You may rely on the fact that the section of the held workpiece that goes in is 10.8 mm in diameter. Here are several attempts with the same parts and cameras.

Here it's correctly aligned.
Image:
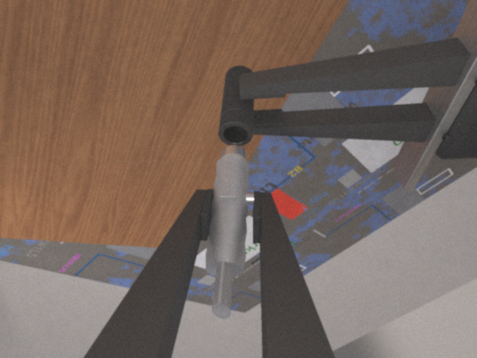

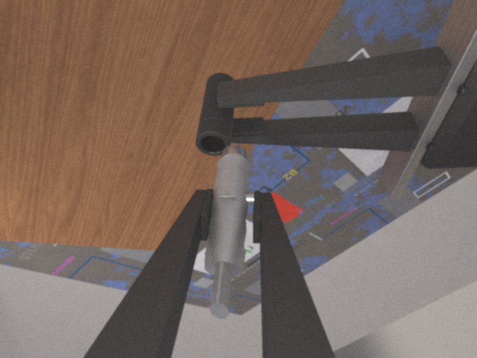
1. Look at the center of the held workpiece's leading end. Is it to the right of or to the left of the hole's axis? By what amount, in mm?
10.1 mm right
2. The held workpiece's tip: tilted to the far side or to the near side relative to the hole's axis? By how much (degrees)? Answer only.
0°
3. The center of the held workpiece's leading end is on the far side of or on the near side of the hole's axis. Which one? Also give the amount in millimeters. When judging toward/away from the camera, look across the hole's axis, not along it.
1.6 mm to the near side
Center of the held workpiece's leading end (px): x=235, y=153
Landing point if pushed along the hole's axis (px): x=235, y=145

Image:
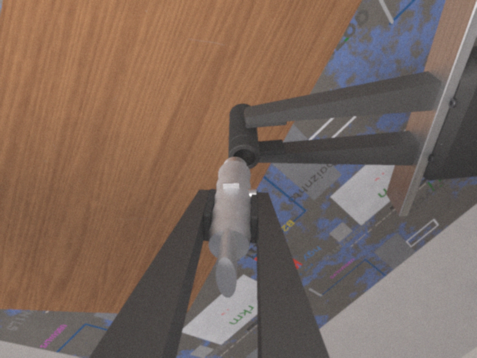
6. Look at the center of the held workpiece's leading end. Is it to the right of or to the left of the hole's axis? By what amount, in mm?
4.3 mm left
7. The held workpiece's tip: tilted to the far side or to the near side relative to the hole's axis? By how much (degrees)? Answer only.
10° to the far side
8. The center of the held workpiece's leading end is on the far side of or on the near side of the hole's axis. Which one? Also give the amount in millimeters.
5.6 mm to the near side
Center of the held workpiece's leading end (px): x=235, y=166
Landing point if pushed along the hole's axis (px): x=235, y=149
